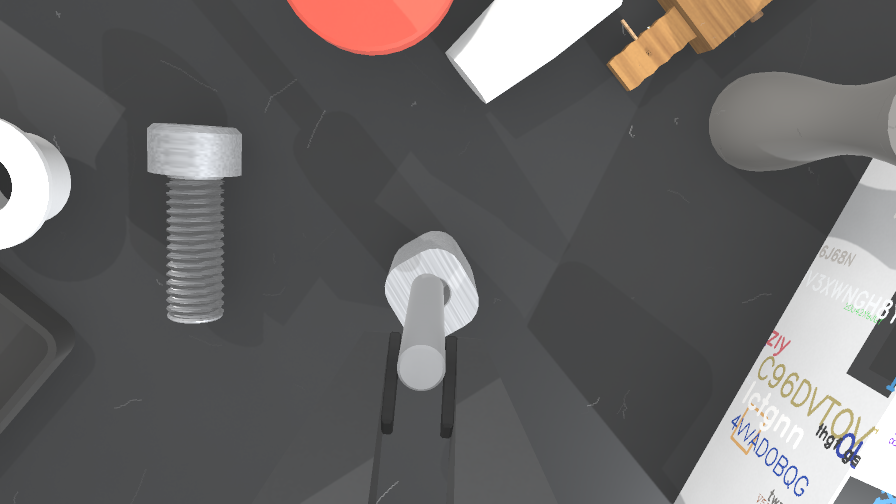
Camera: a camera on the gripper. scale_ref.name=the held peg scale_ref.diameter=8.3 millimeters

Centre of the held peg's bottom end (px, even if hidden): (427, 288)
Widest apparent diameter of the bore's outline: 32 px
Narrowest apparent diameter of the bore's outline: 31 px
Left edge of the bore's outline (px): (417, 293)
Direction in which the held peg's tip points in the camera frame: [-0.01, -0.18, 0.98]
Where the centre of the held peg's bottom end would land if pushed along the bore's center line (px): (427, 283)

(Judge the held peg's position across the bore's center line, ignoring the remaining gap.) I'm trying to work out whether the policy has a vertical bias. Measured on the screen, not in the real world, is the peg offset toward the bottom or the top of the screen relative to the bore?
Top

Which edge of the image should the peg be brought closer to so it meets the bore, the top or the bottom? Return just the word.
bottom

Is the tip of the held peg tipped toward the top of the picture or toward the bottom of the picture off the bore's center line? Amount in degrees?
0°
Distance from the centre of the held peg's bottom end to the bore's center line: 3.2 mm
